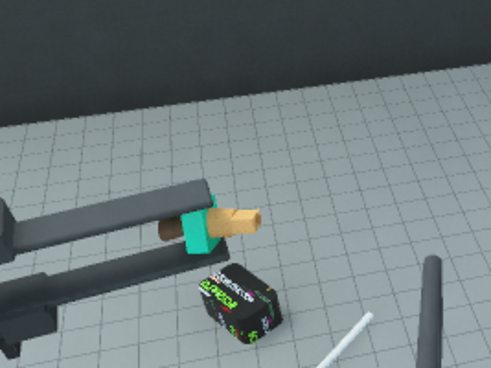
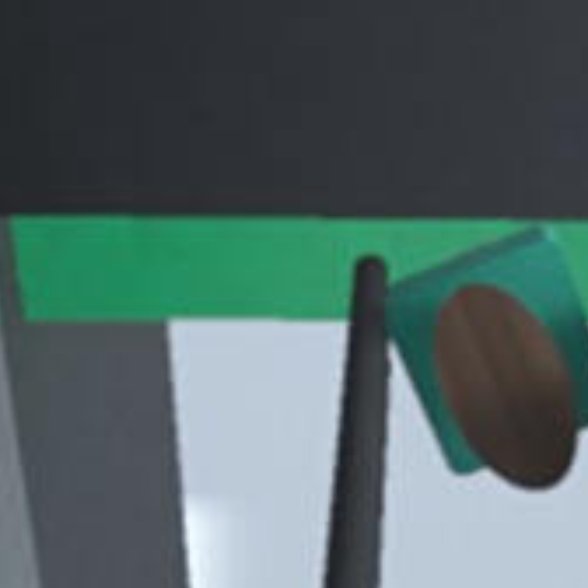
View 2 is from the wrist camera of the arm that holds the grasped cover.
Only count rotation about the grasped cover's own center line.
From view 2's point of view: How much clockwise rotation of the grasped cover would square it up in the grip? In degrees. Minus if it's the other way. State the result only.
23
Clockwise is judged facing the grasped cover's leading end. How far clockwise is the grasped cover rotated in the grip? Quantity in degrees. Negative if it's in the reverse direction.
23
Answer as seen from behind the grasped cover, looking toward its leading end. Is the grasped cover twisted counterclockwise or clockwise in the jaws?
counterclockwise
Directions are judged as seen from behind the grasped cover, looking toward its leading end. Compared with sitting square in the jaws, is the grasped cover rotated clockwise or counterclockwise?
counterclockwise
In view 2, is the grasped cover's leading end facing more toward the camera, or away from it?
away
